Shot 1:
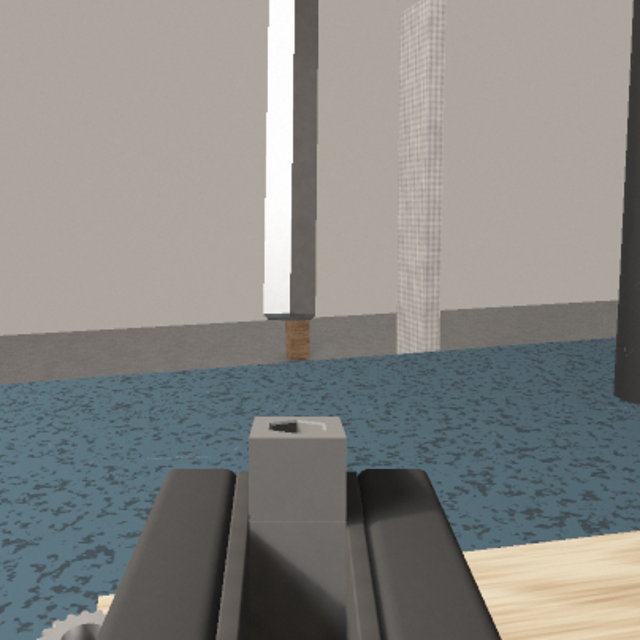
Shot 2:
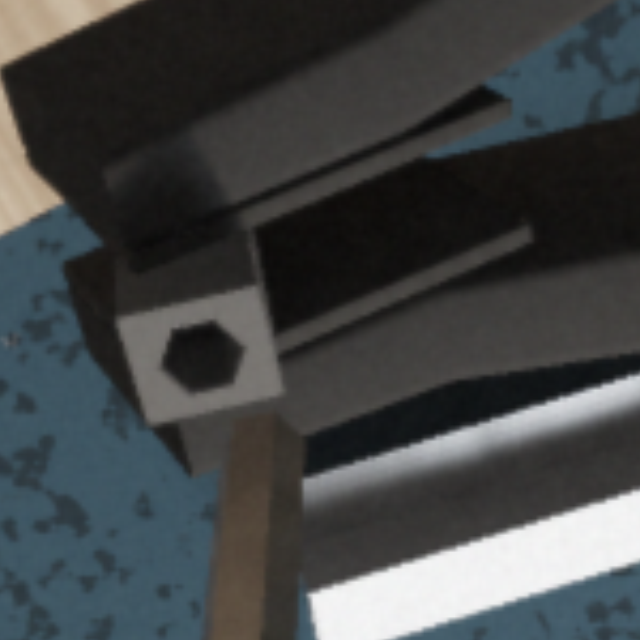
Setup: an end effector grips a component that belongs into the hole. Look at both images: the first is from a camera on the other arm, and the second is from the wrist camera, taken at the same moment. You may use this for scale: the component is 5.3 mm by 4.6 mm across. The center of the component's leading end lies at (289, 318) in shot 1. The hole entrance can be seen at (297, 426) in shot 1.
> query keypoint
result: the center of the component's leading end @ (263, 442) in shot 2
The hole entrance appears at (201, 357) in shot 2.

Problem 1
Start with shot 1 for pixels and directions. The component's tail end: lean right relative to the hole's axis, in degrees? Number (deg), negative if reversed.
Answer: +1
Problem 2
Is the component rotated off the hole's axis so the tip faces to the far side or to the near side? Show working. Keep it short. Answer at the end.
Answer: If it were straight, the component would be seen about 87° from end-on
It's seen about 94° from end-on
Its tail end leans 94 - 87 = 7° to the far side, so its tip points to the near side
So: Near side
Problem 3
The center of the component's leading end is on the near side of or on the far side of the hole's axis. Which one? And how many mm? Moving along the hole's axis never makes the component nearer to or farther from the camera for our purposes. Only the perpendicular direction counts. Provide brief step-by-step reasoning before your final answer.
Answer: Shot 1: tip at (289, 318), hole at (297, 426)
Shot 2: tip at (263, 442), hole at (201, 357)
Let g be the gap along the axis, d the offset away from shot 1's camera, and s the offset to the right in shot 1
s ≈ -0.8 mm
In shot 1 it looks 9.6 mm out along the axis: 0.98 g + 0.21 d = 9.6
In shot 2 it looks 3.2 mm across the axis (right is positive): -0.99 d - 0.13 s = 3.2
Solving: g = 10.5 mm, d = -3.1 mm
So: 3.1 mm to the near side
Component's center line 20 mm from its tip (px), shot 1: (292, 106)
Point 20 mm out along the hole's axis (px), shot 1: (297, 217)
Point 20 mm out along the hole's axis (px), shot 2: (222, 536)
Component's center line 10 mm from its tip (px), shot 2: (256, 541)
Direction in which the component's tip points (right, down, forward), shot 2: [0.04, -0.53, 0.85]
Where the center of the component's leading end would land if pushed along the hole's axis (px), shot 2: (249, 355)
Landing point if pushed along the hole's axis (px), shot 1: (289, 433)
